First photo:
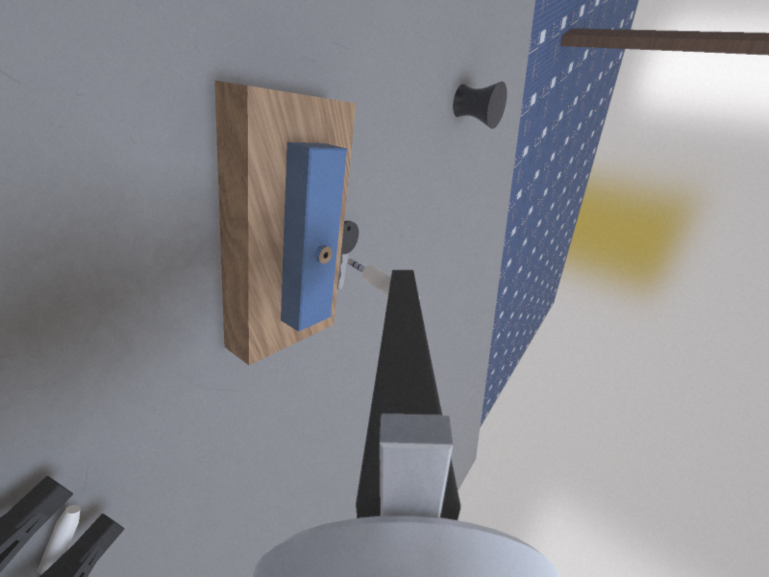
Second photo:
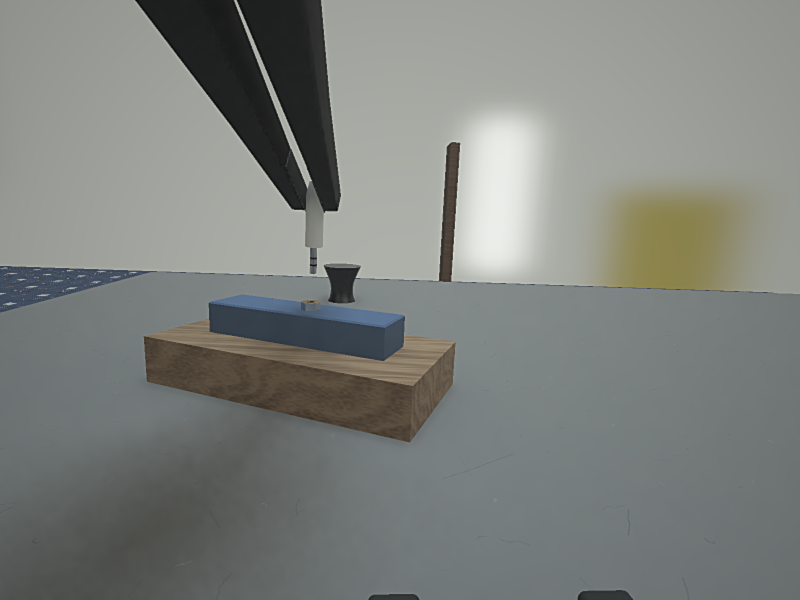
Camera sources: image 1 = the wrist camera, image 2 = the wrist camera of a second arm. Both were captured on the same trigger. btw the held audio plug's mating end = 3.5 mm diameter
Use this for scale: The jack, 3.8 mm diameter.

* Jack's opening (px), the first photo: (325, 255)
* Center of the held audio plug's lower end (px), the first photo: (349, 261)
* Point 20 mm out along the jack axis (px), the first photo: (353, 267)
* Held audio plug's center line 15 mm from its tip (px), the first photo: (369, 273)
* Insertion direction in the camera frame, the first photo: [-0.79, -0.35, 0.50]
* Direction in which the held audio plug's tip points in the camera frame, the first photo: [-0.73, -0.44, 0.52]
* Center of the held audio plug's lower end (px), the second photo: (313, 273)
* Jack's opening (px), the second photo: (310, 301)
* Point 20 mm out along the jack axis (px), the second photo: (311, 262)
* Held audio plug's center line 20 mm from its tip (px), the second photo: (314, 234)
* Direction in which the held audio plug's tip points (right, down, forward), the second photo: [-0.09, 0.95, 0.29]
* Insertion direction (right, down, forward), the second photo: [-0.04, 0.98, 0.19]
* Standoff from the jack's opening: 14.0 mm
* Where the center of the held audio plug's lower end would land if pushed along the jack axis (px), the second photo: (312, 300)
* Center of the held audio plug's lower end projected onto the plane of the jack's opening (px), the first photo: (330, 252)

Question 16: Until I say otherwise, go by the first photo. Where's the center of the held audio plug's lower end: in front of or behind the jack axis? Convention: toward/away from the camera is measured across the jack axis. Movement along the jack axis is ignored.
Behind

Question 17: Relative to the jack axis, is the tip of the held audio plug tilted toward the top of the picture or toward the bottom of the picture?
Up

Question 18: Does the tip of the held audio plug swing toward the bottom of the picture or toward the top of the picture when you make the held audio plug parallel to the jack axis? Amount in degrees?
6° down

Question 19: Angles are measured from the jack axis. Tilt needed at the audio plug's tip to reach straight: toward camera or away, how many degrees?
Toward, 2°

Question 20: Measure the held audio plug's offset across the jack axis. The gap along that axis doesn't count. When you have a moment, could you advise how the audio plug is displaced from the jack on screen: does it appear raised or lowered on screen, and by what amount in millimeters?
Raised, 2.3 mm

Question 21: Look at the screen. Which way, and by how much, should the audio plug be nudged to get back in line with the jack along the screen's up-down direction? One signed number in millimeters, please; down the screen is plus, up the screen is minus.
+2.3 mm
